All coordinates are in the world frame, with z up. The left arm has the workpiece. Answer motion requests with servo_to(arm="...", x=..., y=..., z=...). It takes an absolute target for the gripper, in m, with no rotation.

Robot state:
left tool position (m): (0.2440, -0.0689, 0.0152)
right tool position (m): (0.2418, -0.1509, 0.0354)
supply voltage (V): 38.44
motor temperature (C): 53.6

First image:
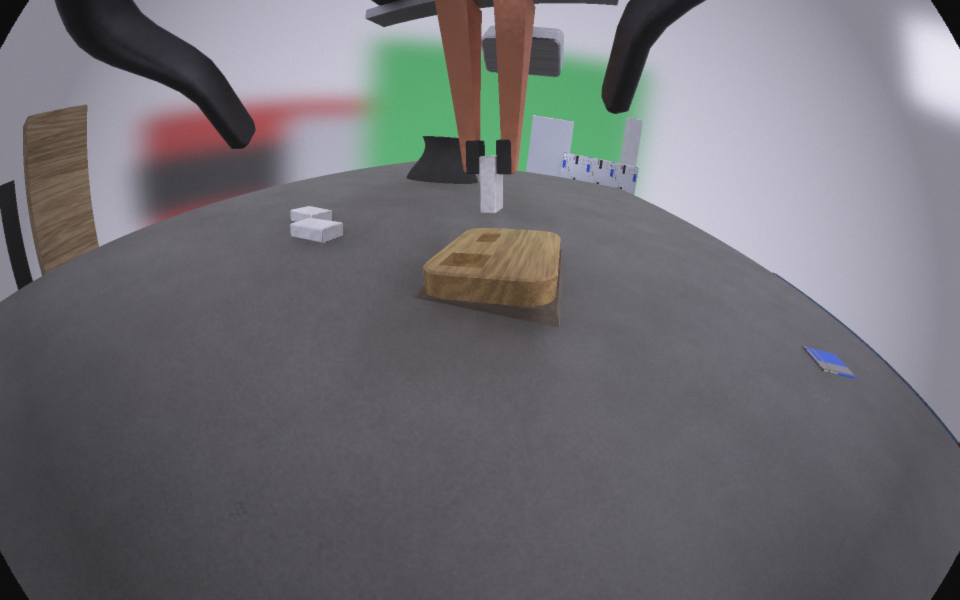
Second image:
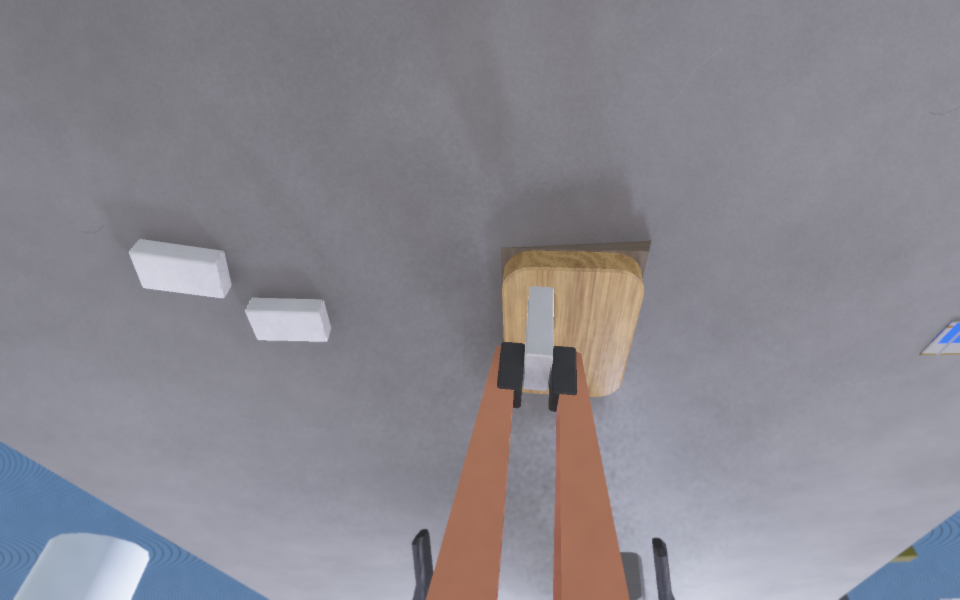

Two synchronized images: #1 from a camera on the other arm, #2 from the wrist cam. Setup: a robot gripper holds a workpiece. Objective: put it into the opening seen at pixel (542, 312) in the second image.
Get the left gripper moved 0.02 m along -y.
servo_to(arm="left", x=0.2440, y=-0.0889, z=0.0152)
